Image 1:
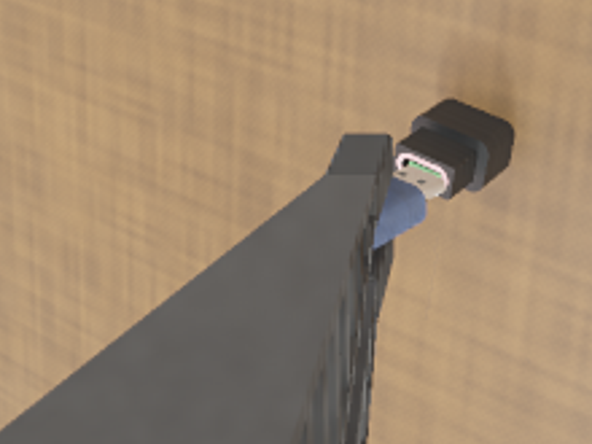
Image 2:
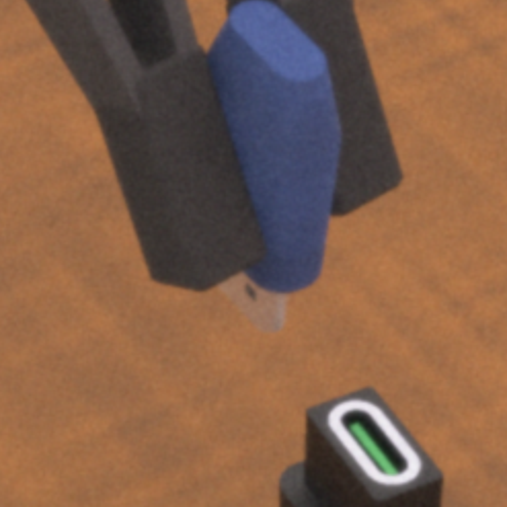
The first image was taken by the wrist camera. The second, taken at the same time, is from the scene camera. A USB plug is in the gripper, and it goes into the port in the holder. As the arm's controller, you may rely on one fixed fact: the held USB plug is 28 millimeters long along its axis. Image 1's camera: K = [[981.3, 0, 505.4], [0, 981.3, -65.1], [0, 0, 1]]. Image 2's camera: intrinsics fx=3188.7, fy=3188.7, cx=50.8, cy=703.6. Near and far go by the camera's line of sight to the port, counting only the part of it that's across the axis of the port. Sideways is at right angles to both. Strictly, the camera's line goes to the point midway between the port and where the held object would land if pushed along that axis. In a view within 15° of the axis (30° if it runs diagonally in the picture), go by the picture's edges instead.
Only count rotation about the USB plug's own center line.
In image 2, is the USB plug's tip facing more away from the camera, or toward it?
away
